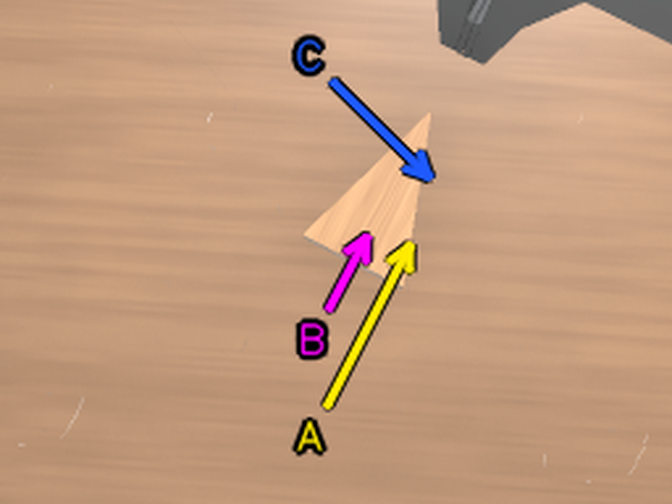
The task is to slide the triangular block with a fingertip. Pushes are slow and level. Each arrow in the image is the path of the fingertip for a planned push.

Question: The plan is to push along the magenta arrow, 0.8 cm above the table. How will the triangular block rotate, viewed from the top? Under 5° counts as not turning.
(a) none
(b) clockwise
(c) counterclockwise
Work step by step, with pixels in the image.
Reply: The push goes from (329, 308) to (366, 237).
In the image, it goes mostly up.
The center of mass is at (378, 212).
The push's line passes through the center of mass.
Pushing up, through the center of mass, slides it with almost no turn.
Answer: a
